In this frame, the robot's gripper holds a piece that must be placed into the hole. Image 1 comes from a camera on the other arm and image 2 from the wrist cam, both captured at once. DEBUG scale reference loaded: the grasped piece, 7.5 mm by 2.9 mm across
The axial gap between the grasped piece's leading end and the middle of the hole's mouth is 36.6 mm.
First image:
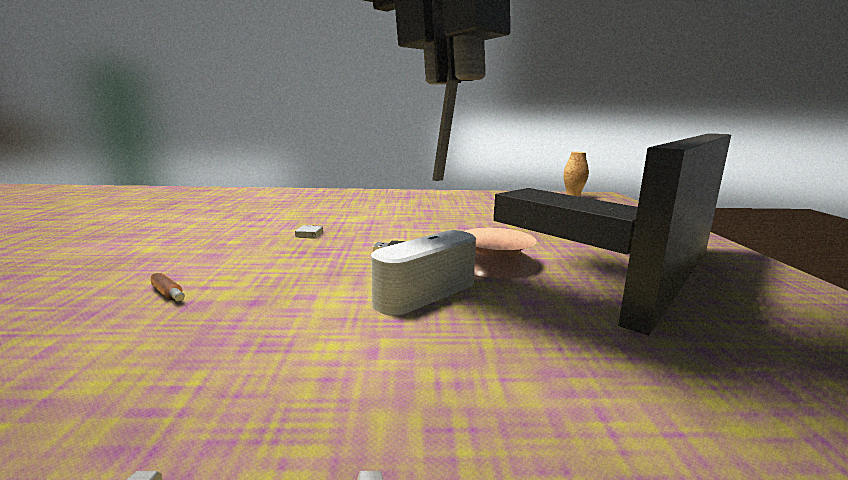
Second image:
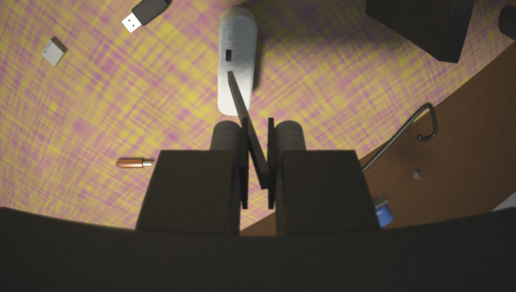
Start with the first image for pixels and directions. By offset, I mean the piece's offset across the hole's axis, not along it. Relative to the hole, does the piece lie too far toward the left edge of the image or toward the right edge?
It lies too far toward the right edge.
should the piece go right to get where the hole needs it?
no
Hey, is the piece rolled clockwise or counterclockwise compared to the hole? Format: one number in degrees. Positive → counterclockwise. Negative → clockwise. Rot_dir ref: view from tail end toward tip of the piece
5
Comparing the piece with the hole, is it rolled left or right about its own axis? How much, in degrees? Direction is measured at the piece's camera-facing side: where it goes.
5° right
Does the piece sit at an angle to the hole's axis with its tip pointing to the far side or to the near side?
far side
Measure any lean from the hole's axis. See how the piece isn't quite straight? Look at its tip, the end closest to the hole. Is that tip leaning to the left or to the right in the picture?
Left
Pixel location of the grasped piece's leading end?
(437, 180)
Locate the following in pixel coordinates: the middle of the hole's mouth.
(433, 237)
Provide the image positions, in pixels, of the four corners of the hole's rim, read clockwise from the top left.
(426, 238), (436, 235), (440, 236), (431, 239)
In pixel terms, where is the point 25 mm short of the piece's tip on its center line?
(443, 139)
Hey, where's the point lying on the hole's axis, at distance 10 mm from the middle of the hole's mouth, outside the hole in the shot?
(434, 222)
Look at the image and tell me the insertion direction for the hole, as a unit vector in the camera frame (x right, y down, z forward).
[-0.02, 0.96, 0.29]
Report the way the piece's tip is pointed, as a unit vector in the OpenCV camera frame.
[-0.14, 0.93, 0.34]
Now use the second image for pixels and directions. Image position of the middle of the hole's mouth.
(228, 55)
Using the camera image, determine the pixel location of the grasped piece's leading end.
(230, 77)
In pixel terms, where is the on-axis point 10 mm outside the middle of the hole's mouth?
(228, 61)
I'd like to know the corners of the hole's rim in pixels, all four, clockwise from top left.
(225, 49), (231, 49), (231, 61), (225, 61)
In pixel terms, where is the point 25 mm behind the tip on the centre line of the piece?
(237, 98)
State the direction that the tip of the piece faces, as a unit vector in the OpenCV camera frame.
[-0.22, -0.62, 0.76]
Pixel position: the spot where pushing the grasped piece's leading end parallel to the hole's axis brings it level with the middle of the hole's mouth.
(229, 53)
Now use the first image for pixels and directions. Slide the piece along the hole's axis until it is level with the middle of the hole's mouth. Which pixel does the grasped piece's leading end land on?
(436, 237)
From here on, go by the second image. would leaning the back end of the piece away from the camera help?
yes
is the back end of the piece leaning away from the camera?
no
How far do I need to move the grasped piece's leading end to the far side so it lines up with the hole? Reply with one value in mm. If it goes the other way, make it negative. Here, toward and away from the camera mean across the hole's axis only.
1.4
